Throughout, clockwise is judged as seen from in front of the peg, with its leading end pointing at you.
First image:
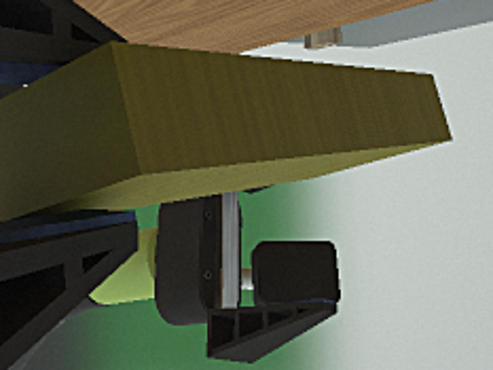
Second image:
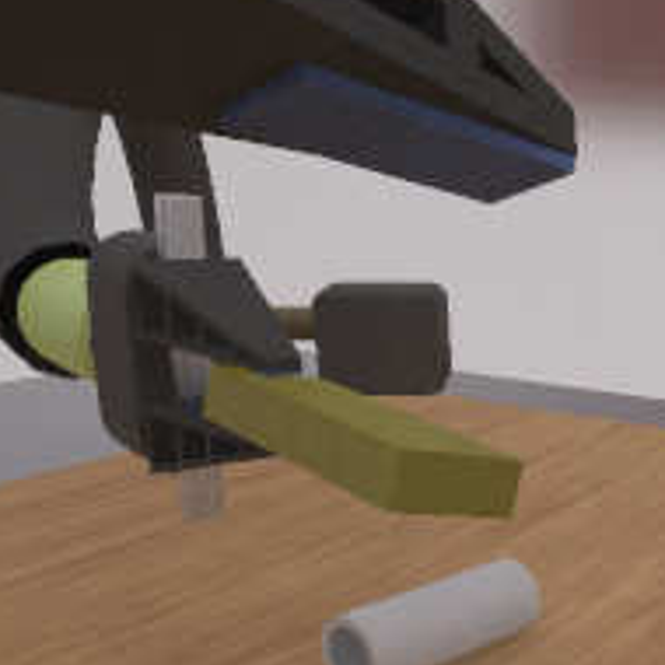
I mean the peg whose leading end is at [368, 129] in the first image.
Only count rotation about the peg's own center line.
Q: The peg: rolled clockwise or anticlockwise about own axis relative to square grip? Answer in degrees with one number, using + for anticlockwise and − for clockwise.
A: -13
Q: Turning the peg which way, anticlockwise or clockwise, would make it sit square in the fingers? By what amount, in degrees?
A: Anticlockwise, 13°
